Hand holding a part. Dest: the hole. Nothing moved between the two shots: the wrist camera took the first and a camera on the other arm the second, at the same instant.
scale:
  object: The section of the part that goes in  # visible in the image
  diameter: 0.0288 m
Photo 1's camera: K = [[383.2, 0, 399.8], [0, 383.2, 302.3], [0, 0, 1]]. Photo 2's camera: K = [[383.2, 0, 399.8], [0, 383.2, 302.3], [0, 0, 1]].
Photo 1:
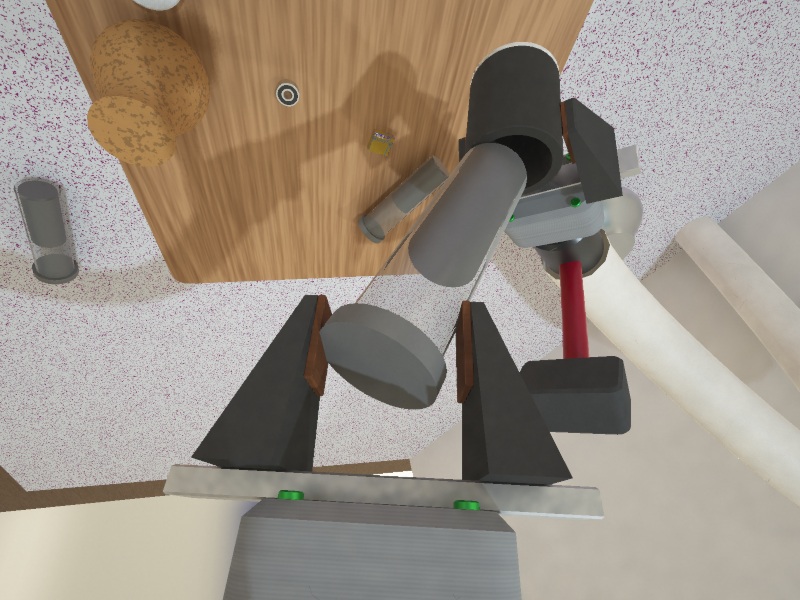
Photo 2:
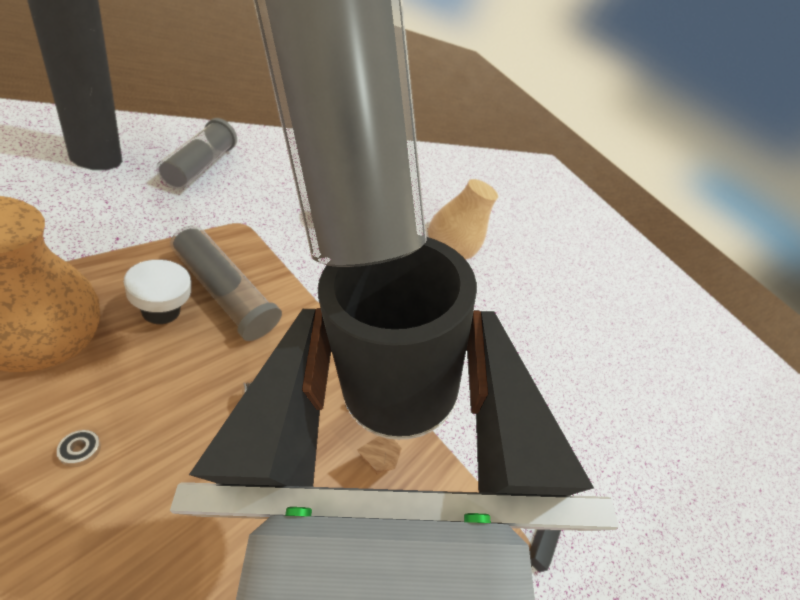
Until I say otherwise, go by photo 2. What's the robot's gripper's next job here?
Swing the part's back end 4.5 deg right and 24.3 deg towards the camera, pivoting on its tip. Move the part 6 mm right and 5 mm towards the camera. Then push it straight in.

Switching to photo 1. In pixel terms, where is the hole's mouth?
(511, 165)

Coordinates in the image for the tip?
(492, 175)

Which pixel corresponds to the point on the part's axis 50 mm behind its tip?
(449, 246)

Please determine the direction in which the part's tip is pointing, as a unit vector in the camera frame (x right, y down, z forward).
[0.43, -0.68, 0.59]

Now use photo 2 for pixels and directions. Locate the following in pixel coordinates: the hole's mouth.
(397, 280)

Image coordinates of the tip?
(369, 250)

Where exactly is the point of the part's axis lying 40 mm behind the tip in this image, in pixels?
(339, 66)

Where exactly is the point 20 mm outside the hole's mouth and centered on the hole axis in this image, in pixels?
(394, 213)

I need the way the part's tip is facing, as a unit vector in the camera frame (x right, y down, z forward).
[0.13, 0.91, 0.39]

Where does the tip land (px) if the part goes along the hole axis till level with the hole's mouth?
(371, 269)

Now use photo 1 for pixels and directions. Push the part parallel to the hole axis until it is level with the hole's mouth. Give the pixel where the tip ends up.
(492, 163)

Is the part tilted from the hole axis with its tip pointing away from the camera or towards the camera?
away

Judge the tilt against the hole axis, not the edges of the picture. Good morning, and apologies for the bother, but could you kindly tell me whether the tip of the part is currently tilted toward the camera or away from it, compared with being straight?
Away
